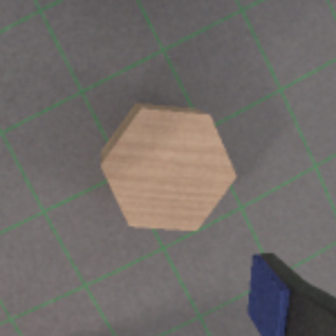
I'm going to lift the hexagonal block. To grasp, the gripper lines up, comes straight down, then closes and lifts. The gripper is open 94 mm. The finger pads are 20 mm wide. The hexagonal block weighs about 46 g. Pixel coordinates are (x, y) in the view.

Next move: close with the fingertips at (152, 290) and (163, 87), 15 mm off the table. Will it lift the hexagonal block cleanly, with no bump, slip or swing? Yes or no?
Yes
